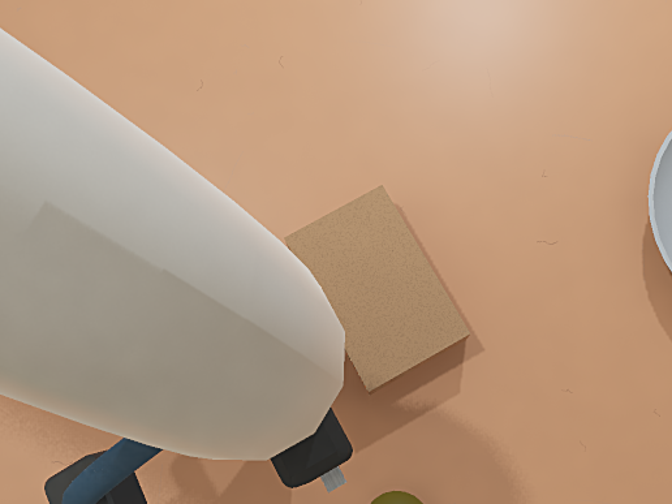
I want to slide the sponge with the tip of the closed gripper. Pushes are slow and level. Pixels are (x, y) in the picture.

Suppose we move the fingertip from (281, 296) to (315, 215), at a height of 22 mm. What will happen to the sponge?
It slides, and turns clockwise by about 20° (seen from above).
